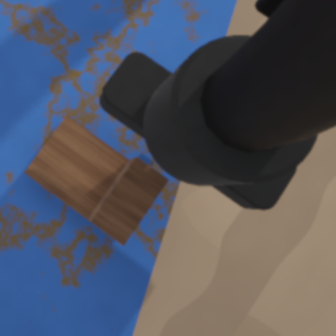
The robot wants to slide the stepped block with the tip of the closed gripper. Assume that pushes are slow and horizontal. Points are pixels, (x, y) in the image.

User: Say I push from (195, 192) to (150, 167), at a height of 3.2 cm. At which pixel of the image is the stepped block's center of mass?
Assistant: (107, 188)

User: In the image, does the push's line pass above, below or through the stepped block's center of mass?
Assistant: Above it

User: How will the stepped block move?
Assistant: It slides, and turns counterclockwise by about 20° (seen from above).
